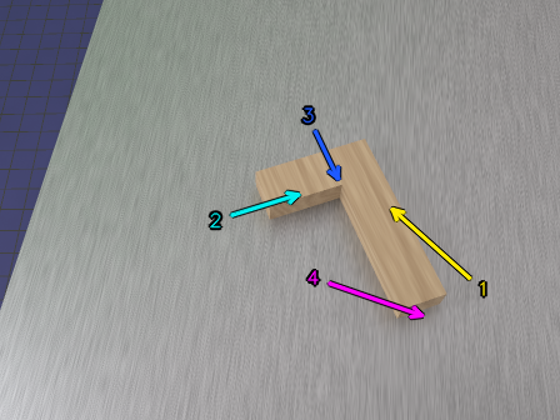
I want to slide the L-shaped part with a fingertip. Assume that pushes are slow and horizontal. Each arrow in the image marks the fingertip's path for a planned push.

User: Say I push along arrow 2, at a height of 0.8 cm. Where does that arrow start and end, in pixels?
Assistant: From (232, 215) to (298, 194)

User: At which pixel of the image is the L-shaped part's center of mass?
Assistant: (354, 211)

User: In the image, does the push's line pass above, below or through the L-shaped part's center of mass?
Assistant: Above it

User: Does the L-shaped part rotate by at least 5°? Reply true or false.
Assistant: true
